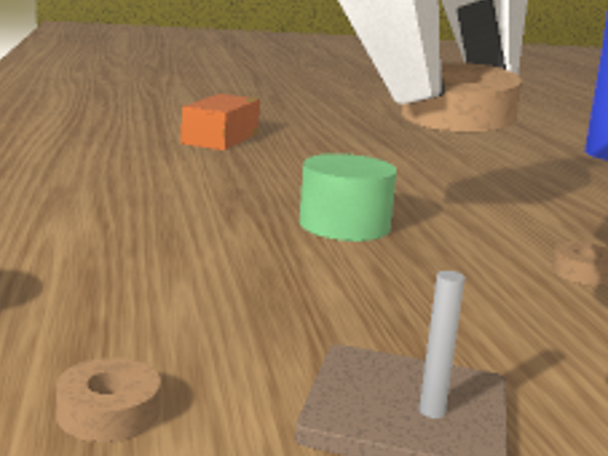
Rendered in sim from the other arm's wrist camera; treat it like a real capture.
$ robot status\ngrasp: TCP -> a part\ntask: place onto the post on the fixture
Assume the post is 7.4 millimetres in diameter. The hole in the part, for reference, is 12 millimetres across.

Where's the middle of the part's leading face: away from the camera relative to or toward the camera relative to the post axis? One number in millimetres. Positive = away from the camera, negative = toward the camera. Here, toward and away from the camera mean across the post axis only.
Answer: -1.3
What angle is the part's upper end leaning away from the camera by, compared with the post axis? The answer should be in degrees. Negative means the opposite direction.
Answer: -7
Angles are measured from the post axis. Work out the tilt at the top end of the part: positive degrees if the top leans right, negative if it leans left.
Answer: -3°
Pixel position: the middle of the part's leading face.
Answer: (458, 114)
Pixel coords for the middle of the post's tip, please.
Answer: (450, 275)
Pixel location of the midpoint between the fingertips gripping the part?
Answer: (460, 94)
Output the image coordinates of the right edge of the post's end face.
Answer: (464, 277)
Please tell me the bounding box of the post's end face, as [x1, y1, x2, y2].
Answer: [437, 270, 464, 281]
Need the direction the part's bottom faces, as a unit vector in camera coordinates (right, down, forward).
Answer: [0.01, 0.92, 0.40]
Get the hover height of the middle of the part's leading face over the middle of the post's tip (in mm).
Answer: 44.2 mm
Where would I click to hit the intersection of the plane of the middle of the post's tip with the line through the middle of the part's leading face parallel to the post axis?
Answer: (436, 275)
